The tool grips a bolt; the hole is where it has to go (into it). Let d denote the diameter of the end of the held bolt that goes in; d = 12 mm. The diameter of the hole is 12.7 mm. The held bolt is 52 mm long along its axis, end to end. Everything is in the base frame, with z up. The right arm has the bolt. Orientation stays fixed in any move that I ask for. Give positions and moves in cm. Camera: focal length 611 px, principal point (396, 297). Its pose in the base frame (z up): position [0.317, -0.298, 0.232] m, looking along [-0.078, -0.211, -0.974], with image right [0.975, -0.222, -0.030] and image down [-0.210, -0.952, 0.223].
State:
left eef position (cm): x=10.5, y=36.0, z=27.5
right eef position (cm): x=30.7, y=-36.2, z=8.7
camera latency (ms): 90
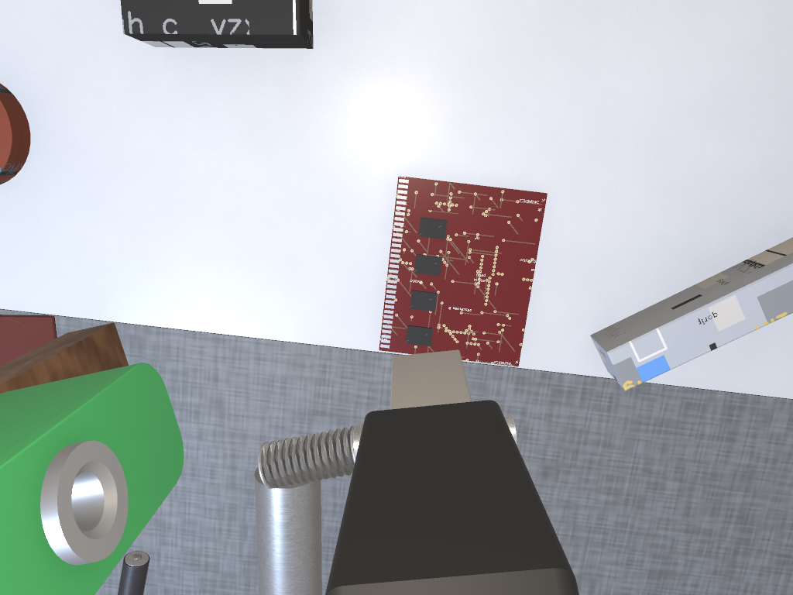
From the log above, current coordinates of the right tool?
x=30.7, y=-36.2, z=8.7

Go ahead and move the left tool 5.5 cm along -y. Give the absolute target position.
x=10.5, y=30.5, z=27.5
